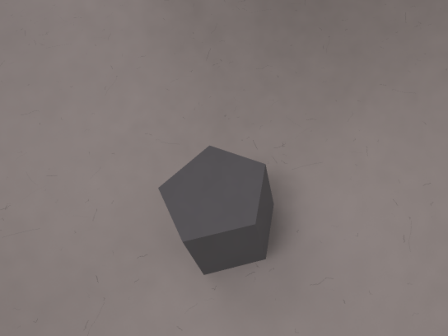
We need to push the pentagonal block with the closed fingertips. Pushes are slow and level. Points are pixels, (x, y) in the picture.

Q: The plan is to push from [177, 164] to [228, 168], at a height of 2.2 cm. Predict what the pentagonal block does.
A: It slides, and turns clockwise by about 15° (seen from above).
